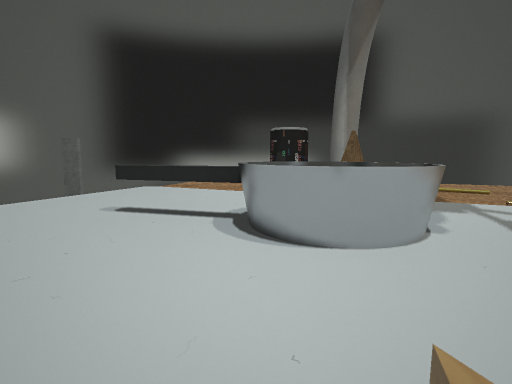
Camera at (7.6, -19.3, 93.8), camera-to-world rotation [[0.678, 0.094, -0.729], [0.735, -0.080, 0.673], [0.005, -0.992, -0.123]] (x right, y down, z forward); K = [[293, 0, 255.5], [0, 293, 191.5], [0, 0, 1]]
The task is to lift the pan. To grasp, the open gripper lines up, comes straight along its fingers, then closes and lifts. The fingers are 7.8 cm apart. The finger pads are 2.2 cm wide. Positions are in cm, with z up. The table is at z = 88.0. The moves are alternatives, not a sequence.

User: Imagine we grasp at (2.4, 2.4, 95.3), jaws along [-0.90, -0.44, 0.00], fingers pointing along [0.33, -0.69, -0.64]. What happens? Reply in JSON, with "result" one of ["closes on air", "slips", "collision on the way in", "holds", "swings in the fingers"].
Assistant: {"result": "closes on air"}

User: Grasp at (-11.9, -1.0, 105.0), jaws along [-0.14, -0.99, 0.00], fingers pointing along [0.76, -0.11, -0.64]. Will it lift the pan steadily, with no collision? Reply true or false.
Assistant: false
